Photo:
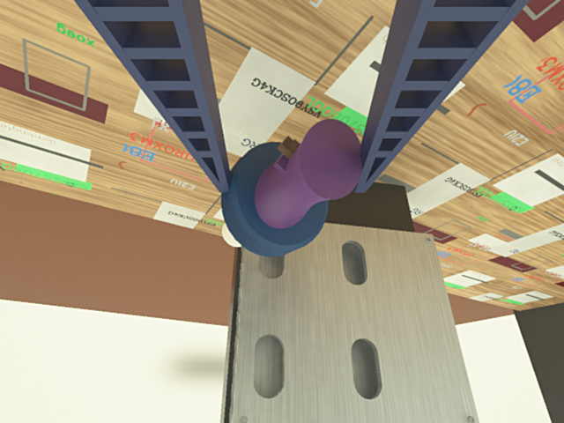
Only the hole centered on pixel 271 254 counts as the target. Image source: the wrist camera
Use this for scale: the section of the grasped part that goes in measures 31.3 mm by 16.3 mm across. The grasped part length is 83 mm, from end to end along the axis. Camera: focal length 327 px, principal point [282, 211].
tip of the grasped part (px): [241, 223]
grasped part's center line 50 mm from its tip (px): [287, 190]
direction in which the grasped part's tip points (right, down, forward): [-0.52, 0.34, 0.79]
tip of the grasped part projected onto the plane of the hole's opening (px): [237, 242]
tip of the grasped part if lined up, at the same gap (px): [279, 238]
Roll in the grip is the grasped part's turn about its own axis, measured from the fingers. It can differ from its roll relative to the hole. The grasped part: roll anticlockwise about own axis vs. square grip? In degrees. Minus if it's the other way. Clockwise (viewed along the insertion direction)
-31
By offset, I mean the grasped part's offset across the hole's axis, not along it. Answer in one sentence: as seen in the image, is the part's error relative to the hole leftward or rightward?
Its error is leftward.
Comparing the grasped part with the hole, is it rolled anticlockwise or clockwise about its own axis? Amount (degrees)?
clockwise, 28°
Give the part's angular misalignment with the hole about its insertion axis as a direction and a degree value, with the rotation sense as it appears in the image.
clockwise 28 deg
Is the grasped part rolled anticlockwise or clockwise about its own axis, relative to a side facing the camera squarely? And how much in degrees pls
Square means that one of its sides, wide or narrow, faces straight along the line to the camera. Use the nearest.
anticlockwise, 16°
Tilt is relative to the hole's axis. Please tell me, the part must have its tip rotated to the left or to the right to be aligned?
To the right.
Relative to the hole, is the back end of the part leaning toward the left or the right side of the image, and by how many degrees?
Toward the right side, 20 degrees
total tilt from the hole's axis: 20°
